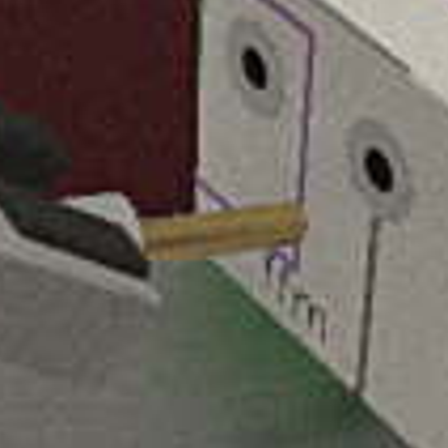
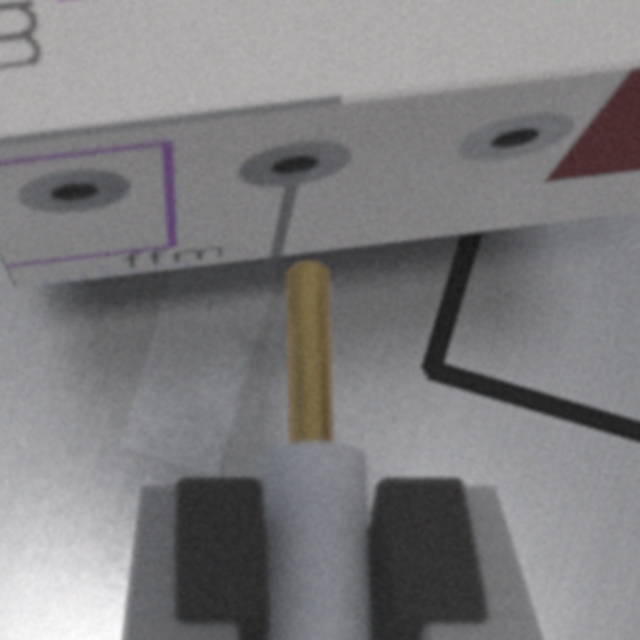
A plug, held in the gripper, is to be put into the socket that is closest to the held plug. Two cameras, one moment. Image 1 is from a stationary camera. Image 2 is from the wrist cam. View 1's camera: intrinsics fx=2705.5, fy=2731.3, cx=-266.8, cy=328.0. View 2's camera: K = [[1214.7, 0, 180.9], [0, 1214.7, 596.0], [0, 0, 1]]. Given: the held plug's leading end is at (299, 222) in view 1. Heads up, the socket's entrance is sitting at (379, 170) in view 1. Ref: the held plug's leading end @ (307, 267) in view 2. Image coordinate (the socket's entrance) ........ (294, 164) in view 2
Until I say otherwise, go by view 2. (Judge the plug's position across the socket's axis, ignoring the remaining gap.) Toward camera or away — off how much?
2.3 mm away from the camera.

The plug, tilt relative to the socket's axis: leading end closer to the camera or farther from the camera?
Farther

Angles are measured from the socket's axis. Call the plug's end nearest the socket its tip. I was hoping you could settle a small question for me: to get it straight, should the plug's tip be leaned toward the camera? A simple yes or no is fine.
Yes

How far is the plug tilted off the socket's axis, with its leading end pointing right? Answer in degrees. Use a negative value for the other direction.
5

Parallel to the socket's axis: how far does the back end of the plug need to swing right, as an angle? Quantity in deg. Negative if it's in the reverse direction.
5

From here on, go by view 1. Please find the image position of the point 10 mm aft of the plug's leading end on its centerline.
(200, 235)

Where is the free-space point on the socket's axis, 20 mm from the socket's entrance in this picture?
(191, 239)

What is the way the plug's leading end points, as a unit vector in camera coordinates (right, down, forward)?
[0.94, -0.13, 0.30]

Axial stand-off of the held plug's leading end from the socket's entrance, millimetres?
8.7 mm

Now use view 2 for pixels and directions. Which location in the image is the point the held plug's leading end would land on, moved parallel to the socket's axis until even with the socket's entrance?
(296, 174)

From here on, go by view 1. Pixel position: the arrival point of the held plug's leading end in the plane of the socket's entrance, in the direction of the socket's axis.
(379, 192)
